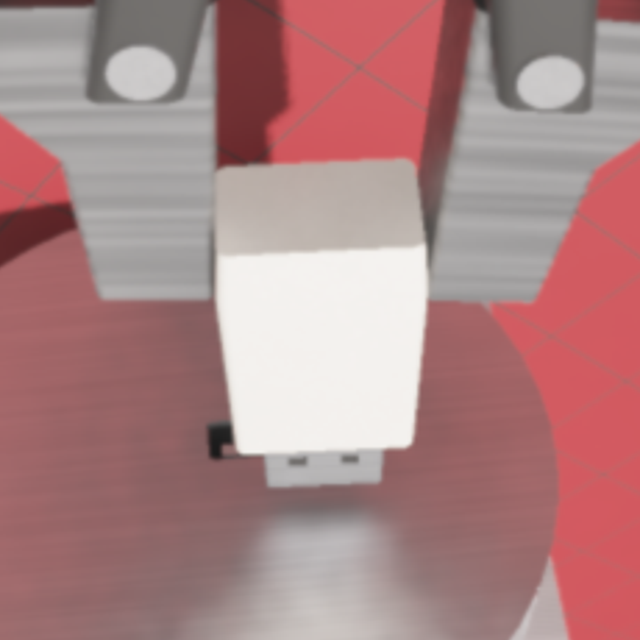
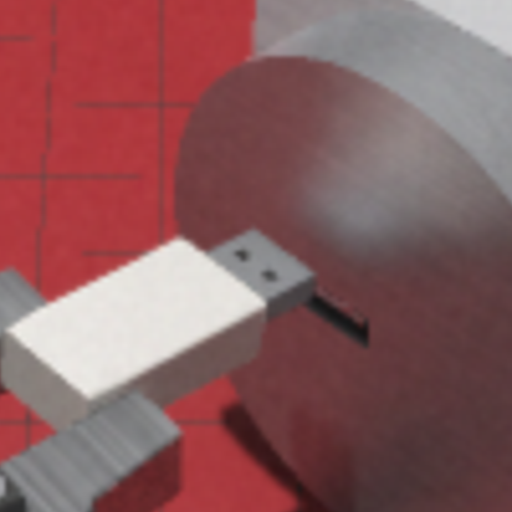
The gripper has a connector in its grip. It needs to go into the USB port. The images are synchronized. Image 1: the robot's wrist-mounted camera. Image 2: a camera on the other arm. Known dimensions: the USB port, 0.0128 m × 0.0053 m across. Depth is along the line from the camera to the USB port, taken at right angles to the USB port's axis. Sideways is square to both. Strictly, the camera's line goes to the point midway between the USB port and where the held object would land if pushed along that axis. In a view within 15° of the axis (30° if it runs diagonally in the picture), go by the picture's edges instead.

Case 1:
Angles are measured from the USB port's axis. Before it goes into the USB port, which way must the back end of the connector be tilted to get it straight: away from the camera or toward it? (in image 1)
The back end must be tilted 5° away from the camera.
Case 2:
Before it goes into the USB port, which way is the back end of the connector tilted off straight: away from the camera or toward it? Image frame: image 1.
The back end is tilted 5° toward the camera.
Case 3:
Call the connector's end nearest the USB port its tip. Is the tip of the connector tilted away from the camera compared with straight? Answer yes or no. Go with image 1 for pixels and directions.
yes
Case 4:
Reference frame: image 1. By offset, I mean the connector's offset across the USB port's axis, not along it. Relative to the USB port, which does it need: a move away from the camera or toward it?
away
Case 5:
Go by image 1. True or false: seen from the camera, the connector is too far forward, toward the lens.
True
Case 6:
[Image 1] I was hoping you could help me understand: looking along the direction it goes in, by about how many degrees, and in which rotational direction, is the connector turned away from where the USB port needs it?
4° clockwise
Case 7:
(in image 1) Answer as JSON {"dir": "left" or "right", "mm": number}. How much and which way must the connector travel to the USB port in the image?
{"dir": "left", "mm": 6}
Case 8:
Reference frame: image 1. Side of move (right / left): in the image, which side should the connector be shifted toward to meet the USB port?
Left
